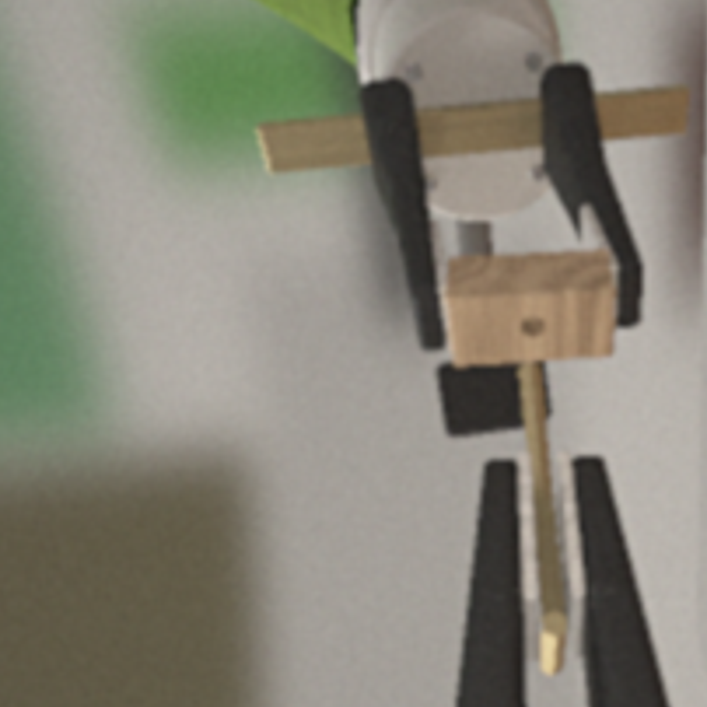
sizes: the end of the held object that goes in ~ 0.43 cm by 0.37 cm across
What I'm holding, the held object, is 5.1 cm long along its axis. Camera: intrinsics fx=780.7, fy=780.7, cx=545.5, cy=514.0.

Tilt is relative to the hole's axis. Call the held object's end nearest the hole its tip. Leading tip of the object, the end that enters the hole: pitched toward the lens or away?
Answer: Toward the lens
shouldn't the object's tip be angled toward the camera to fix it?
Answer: no
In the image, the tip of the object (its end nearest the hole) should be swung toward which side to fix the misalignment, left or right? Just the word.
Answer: right
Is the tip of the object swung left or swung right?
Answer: It's swung left.
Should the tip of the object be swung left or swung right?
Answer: It should be swung right.
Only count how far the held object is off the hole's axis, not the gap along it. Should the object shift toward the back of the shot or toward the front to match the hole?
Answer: Toward the front
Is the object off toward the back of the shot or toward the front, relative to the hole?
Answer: Toward the back
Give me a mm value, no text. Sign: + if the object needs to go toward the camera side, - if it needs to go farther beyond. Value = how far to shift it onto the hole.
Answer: 1.5
